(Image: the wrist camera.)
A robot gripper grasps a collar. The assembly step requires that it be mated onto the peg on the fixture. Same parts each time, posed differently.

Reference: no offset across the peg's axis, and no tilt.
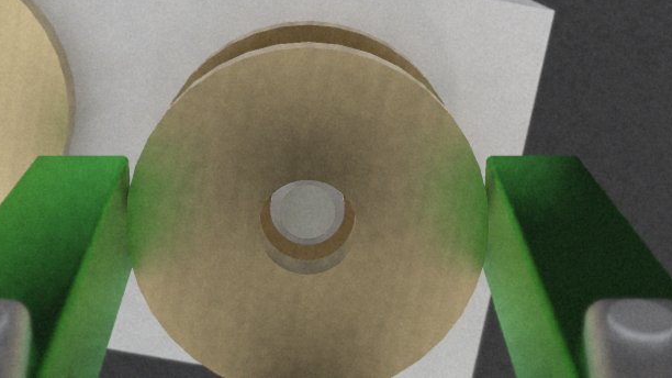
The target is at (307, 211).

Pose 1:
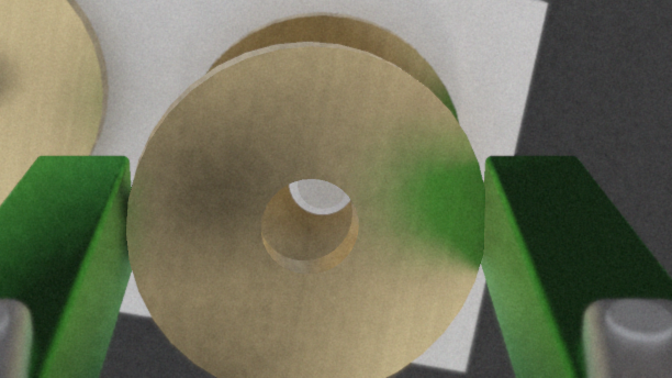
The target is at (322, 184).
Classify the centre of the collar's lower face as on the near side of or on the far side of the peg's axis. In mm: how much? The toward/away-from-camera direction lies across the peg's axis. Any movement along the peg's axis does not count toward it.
0 mm
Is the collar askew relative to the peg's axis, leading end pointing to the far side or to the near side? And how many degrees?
1 deg to the far side
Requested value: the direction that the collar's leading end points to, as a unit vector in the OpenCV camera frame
[-0.11, -0.15, 0.98]
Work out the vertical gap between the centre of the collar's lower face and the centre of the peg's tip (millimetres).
13

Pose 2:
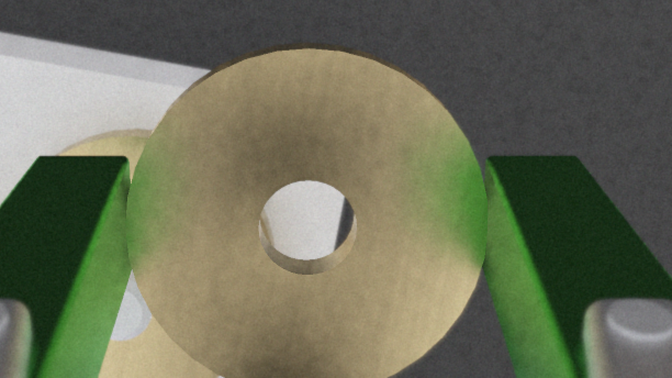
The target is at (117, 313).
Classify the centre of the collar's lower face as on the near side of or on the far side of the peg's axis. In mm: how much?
21 mm to the near side
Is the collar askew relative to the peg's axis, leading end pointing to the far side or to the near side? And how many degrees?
1 deg to the far side
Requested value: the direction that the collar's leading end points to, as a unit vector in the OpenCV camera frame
[-0.03, -0.19, 0.98]
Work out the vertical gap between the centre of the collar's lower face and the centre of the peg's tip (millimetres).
12

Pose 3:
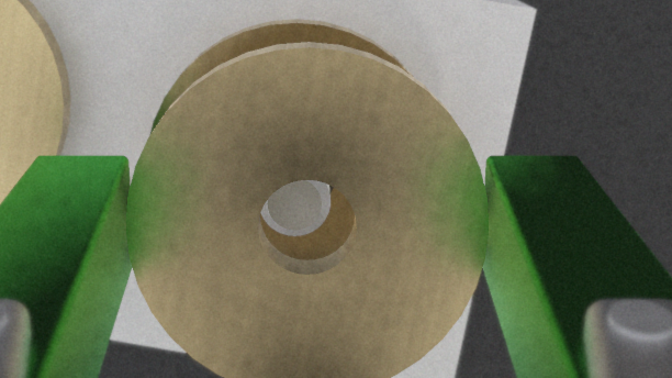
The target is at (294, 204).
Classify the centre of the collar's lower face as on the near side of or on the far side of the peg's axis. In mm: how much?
0 mm
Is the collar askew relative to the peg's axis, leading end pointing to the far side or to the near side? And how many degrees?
0 deg
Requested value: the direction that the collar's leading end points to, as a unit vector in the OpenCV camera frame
[0.00, -0.17, 0.99]
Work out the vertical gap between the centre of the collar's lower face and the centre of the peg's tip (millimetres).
5

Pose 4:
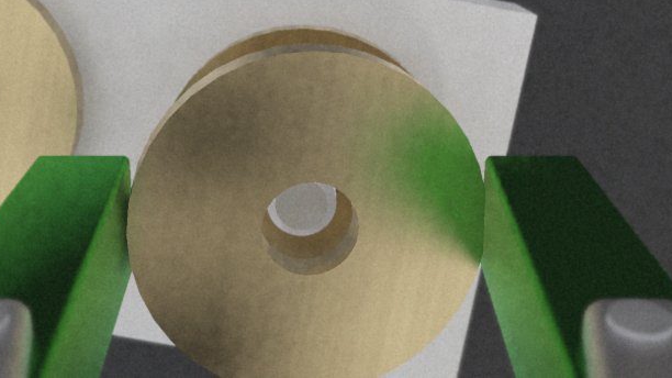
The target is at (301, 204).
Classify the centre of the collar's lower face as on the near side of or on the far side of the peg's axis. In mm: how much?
1 mm to the near side
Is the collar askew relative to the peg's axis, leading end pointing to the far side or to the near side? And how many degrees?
3 deg to the near side
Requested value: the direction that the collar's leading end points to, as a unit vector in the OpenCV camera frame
[-0.11, -0.22, 0.97]
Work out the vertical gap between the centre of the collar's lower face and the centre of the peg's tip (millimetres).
8

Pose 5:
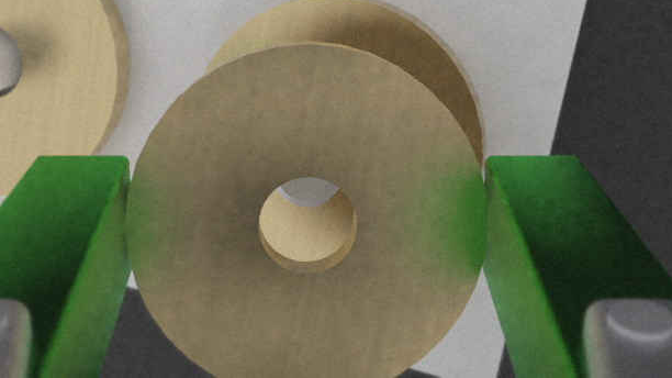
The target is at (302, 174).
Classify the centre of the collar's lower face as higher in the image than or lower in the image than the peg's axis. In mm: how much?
3 mm lower
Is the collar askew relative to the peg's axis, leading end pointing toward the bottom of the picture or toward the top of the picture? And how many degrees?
4 deg down
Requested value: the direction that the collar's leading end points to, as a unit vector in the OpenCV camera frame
[-0.03, -0.12, 0.99]
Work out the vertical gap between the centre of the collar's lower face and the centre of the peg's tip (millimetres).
5
